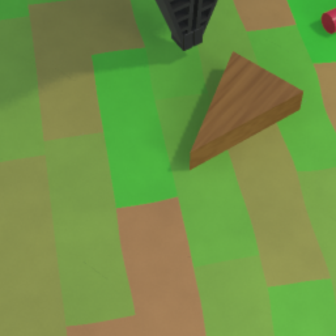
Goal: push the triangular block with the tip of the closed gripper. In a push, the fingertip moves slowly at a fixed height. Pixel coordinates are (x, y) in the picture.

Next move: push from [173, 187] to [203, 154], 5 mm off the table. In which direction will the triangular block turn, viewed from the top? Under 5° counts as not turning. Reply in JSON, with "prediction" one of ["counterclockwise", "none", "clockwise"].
{"prediction": "none"}
